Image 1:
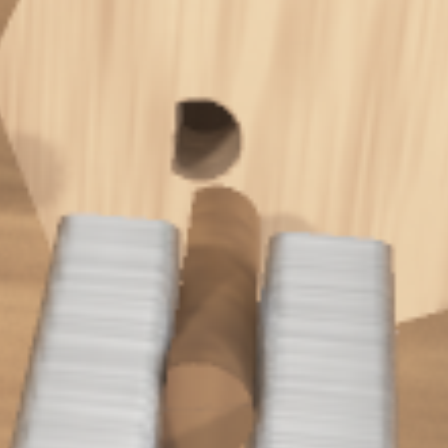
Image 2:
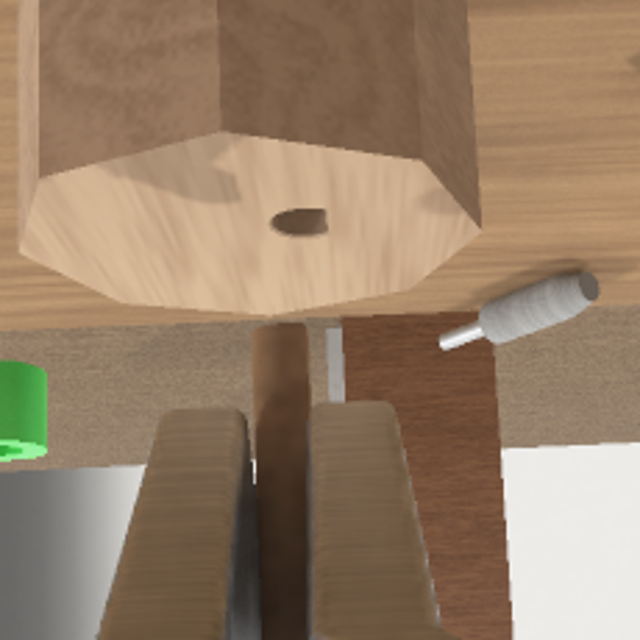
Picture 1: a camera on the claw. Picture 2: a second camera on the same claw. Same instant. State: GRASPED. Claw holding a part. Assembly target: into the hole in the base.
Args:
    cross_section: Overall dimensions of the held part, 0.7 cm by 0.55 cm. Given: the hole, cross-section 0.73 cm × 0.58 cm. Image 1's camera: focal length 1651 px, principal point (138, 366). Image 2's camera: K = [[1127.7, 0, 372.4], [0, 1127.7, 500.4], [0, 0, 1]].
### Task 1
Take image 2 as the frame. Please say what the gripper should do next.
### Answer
Shift the part 2.4 mm right and 2.8 mm to the far side. Then slide it straight in.
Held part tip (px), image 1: (216, 228)
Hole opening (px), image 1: (198, 141)
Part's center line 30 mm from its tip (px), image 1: (198, 398)
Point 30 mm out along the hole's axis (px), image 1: (177, 276)
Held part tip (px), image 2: (287, 333)
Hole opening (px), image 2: (306, 223)
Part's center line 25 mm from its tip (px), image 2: (297, 589)
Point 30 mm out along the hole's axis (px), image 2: (319, 514)
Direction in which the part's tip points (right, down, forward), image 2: [-0.05, -0.99, 0.15]
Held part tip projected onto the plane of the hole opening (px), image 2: (282, 213)
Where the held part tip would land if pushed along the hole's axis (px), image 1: (221, 176)
